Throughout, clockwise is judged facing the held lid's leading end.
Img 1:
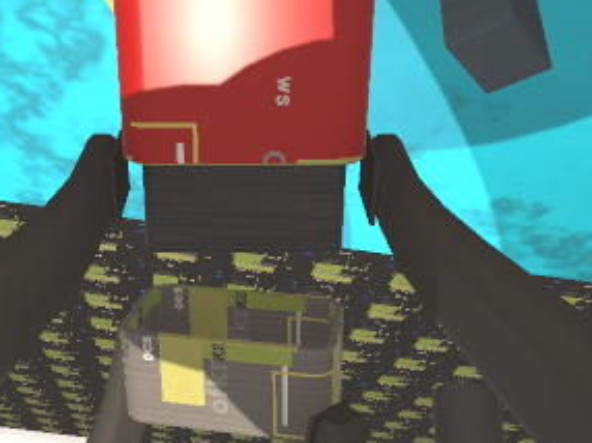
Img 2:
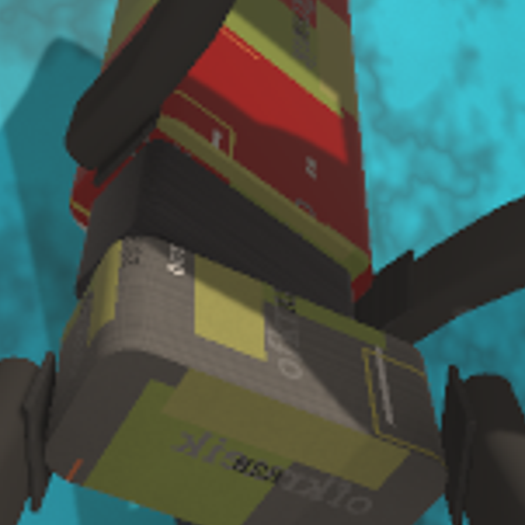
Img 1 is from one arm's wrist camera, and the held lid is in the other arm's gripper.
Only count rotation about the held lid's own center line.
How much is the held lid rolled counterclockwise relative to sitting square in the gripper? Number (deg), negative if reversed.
27

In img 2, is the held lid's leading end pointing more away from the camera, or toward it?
Away

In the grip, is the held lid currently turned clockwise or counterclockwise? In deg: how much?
27° counterclockwise
